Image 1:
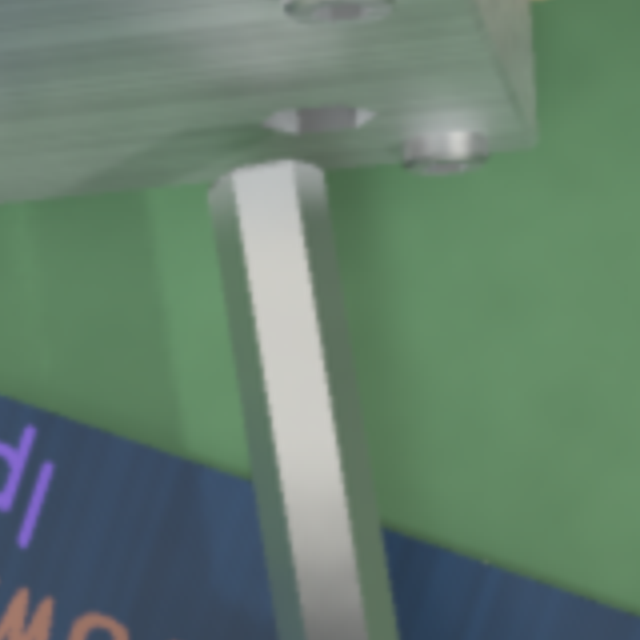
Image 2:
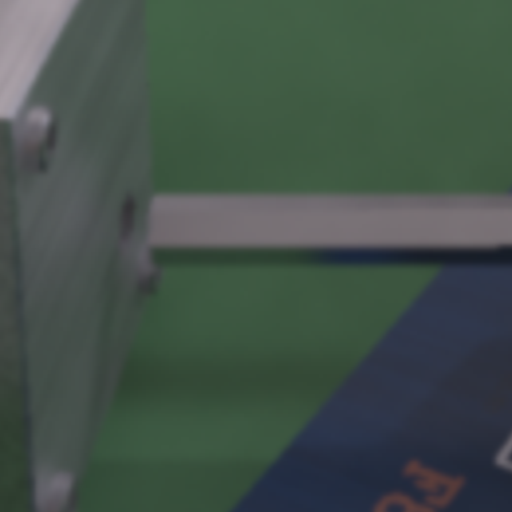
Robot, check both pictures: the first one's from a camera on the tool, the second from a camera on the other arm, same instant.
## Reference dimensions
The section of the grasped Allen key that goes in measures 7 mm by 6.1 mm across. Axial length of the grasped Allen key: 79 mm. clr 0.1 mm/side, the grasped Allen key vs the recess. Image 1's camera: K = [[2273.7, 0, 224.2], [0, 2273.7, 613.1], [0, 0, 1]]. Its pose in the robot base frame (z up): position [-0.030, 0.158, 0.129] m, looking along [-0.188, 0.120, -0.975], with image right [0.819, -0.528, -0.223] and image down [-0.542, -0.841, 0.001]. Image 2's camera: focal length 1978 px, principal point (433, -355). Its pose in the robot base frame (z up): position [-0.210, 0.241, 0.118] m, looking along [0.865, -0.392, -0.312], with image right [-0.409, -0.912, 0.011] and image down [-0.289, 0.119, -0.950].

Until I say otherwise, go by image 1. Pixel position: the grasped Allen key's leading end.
(263, 173)
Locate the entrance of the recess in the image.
(317, 119)
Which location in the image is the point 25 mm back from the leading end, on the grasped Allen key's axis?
(330, 587)
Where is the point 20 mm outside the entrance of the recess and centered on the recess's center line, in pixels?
(336, 451)
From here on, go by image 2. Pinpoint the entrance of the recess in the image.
(126, 225)
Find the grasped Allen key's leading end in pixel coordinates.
(150, 230)
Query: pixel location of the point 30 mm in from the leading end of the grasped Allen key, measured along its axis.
(442, 229)
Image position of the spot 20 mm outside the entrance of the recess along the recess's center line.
(316, 237)
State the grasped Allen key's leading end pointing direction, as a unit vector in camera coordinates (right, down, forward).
[-1.00, 0.00, -0.01]
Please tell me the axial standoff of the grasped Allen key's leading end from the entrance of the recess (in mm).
3 mm
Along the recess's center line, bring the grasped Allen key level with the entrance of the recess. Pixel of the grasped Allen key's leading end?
(118, 228)
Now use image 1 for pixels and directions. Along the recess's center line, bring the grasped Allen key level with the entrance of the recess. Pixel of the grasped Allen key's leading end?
(260, 119)
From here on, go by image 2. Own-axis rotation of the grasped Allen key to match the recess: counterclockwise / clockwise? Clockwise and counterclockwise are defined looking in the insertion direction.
Counterclockwise
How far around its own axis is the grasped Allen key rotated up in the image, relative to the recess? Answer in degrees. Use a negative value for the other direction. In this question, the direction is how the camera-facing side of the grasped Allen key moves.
8.8
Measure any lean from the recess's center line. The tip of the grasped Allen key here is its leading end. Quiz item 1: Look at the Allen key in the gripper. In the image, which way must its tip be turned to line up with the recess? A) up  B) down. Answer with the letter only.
A
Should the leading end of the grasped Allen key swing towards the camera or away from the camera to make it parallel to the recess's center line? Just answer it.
Away
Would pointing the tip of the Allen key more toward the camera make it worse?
Yes
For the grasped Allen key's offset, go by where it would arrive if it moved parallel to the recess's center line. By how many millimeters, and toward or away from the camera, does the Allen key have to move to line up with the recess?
4 mm away from the camera.
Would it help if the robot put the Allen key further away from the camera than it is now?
Yes
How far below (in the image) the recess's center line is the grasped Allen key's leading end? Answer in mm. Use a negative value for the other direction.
0
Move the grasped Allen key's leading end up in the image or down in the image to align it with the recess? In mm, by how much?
0 mm
